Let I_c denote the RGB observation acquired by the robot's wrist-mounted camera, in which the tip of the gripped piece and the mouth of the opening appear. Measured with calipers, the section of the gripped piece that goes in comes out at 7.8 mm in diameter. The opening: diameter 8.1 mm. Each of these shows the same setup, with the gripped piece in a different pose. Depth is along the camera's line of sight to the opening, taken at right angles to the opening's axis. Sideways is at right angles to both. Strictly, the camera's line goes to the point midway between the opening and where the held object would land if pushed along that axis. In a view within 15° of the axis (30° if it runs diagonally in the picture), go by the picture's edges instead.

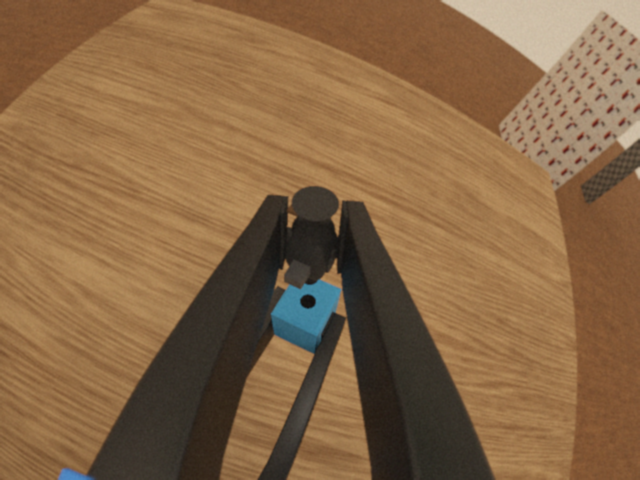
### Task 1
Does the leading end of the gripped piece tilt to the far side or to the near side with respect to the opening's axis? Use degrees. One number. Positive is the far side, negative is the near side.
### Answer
0
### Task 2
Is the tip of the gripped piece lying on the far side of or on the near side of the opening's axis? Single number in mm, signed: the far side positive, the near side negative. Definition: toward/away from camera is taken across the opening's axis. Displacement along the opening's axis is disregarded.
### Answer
0.0
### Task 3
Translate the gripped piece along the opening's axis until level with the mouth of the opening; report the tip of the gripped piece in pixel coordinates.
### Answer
(308, 301)
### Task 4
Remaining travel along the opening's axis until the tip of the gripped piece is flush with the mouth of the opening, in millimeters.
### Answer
23.4 mm

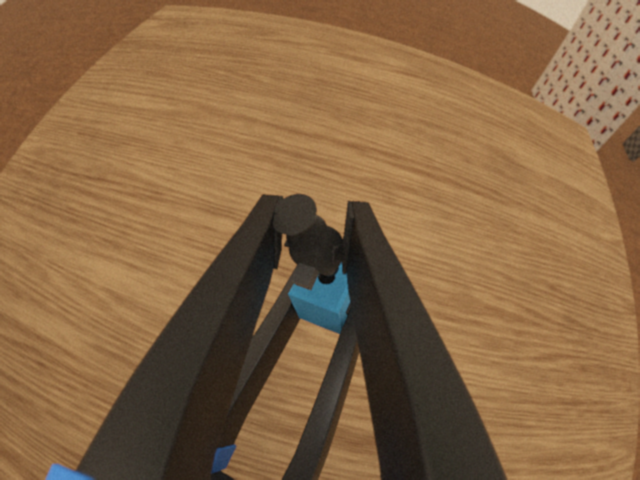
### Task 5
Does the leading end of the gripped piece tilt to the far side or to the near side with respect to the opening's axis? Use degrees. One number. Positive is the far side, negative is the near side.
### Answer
+6
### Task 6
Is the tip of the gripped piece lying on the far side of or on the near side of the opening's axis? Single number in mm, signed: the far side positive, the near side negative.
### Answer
+0.5
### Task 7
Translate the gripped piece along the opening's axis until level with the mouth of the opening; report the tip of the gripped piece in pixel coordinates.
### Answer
(331, 274)
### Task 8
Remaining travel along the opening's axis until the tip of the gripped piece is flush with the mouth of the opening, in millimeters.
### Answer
5.4 mm

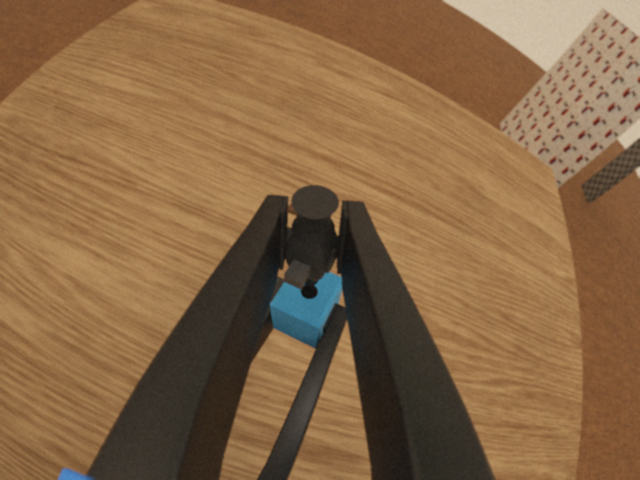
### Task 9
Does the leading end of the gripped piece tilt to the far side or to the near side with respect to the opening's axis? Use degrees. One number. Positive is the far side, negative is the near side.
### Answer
-1
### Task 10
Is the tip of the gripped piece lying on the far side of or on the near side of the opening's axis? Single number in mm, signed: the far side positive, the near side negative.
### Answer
0.0
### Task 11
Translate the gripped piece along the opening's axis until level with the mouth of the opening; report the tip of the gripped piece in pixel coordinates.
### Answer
(309, 291)
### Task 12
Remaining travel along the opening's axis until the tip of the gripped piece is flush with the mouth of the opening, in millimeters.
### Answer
11.6 mm

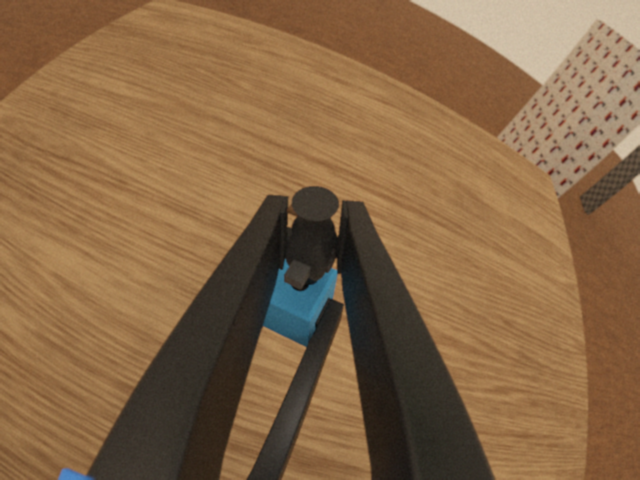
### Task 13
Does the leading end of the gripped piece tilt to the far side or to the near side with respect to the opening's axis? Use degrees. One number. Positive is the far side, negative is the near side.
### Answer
+3
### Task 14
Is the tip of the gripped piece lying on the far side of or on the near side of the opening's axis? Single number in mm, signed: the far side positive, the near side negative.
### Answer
+2.5
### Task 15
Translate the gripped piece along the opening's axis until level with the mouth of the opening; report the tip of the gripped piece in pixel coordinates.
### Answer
(309, 279)
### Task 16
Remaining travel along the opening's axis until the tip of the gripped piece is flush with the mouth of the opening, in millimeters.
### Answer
1.1 mm

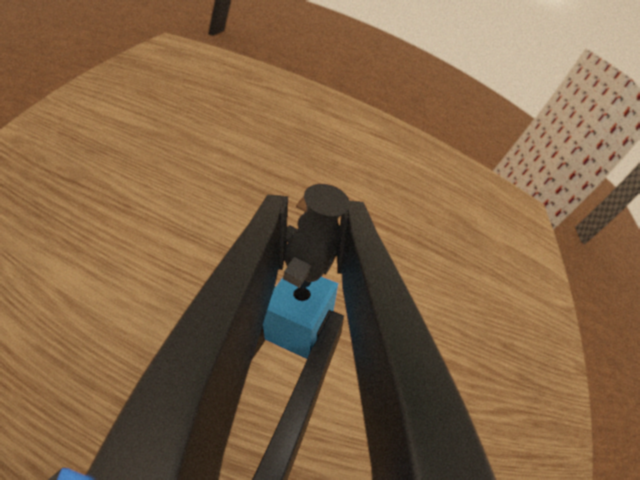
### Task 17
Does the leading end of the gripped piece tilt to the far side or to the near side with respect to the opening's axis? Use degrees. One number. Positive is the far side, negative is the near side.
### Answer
+5
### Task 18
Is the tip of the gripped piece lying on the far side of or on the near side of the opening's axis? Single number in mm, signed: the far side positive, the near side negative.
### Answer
-0.1
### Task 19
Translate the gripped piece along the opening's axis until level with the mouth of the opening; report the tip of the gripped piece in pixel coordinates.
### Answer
(301, 294)
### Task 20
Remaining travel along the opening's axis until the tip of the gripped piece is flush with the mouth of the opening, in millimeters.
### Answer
9.5 mm

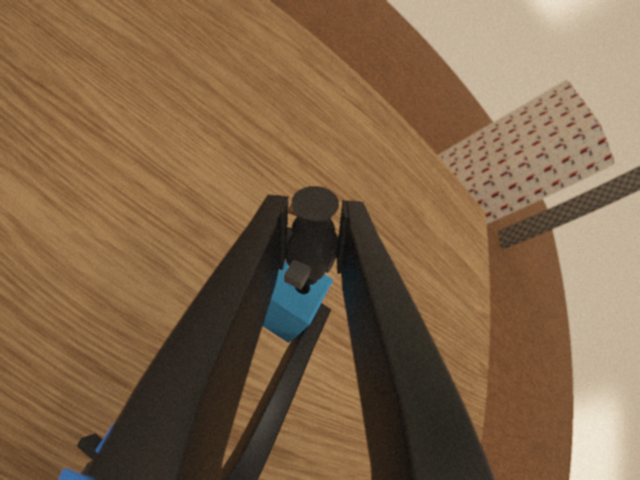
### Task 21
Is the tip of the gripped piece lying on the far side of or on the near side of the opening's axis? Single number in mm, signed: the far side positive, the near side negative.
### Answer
-1.6
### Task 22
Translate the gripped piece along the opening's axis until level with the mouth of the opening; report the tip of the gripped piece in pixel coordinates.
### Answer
(300, 288)
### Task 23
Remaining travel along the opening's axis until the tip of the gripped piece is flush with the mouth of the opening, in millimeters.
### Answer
11.3 mm

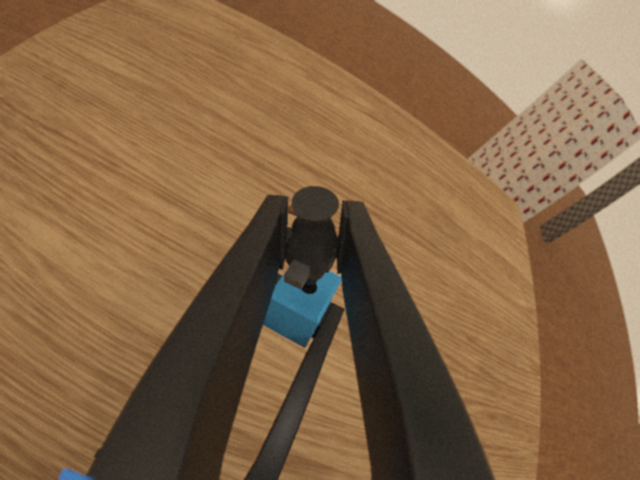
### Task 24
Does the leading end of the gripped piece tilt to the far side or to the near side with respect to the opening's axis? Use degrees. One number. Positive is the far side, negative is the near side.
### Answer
+6
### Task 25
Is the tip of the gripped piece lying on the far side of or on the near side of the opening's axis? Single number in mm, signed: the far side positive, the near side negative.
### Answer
-0.8
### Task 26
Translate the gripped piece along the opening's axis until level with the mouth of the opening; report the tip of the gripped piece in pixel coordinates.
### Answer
(306, 287)
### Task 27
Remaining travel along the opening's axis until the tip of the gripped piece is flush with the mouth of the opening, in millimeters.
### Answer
7.9 mm

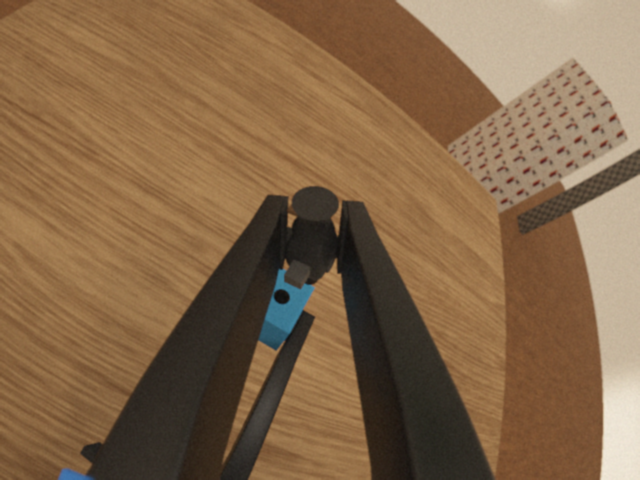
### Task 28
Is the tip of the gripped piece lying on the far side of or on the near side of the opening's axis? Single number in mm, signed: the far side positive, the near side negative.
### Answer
+4.8
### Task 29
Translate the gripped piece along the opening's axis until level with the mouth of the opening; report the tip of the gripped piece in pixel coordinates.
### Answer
(298, 296)
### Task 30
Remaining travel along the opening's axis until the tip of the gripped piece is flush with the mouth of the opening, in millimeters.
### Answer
19.0 mm
